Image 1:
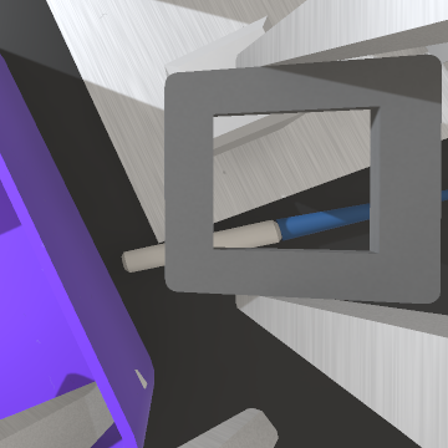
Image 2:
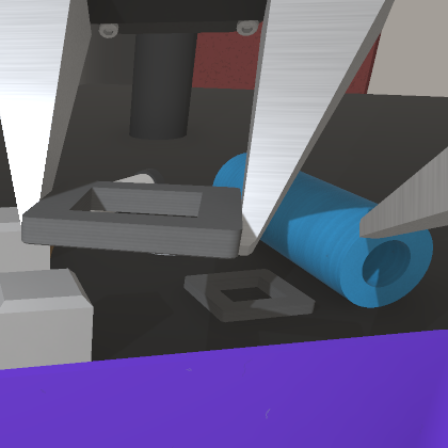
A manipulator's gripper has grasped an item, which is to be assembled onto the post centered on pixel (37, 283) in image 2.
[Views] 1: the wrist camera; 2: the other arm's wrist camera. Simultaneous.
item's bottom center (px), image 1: [287, 181]
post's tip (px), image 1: [237, 83]
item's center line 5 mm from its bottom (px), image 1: [292, 181]
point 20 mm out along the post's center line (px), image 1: [245, 66]
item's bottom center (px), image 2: [137, 225]
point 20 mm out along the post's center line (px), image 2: [37, 191]
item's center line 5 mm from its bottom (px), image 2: [139, 201]
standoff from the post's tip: 12.0 mm
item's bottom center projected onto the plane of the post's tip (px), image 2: [132, 279]
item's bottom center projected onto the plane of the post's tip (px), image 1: [278, 181]
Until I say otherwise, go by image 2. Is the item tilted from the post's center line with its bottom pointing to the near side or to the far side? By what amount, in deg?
3° to the near side
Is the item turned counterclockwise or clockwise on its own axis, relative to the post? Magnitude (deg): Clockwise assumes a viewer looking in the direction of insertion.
23° clockwise
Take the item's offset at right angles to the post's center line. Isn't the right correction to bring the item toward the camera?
Yes
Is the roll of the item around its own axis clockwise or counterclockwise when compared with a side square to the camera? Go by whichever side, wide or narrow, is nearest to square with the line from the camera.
clockwise
